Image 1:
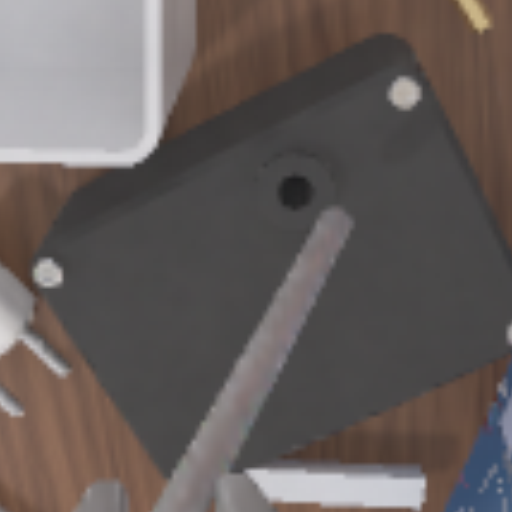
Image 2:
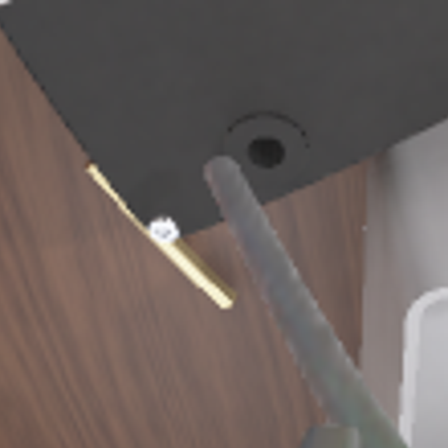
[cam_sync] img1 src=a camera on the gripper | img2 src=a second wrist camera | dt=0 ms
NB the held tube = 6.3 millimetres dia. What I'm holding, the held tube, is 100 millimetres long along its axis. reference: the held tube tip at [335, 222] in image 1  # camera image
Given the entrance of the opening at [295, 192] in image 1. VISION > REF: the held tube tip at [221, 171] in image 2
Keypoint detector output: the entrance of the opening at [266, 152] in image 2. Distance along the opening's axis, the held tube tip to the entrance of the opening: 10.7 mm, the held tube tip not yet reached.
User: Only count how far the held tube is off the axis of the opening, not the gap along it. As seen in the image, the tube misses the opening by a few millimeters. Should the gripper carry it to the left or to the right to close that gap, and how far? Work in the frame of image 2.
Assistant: To the right, 8.2 mm
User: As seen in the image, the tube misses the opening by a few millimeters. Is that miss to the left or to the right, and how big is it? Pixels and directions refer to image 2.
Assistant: To the left, 8.2 mm
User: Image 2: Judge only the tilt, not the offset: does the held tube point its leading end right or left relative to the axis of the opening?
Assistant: Left
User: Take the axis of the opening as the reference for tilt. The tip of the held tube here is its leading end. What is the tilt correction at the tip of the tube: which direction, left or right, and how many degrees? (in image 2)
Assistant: Right, 14.3°
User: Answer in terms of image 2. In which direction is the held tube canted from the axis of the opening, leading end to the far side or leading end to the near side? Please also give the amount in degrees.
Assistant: Far side, 7.3°
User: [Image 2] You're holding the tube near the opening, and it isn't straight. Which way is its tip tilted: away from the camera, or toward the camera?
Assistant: away
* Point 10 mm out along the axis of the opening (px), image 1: [295, 209]
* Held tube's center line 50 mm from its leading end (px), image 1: [262, 359]
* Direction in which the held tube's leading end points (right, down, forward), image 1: [0.33, -0.44, 0.84]
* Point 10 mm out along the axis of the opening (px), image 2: [266, 179]
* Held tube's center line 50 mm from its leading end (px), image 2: [299, 319]
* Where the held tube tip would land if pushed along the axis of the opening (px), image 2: [224, 142]
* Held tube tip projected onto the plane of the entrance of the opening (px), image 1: [334, 203]
